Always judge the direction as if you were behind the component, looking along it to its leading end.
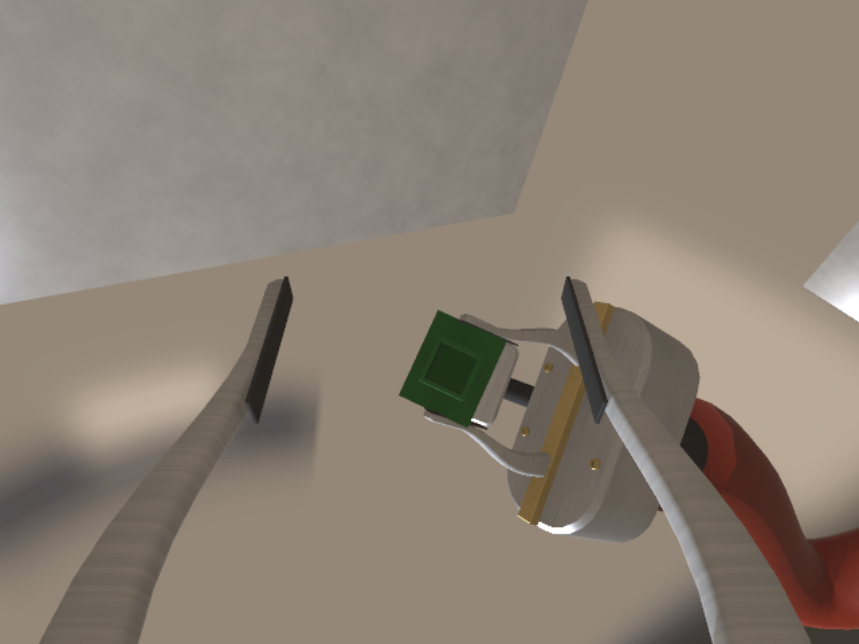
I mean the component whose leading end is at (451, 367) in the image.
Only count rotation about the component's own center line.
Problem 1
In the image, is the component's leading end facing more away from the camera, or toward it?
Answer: toward

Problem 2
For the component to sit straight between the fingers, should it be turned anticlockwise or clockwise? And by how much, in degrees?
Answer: clockwise, 4 deg
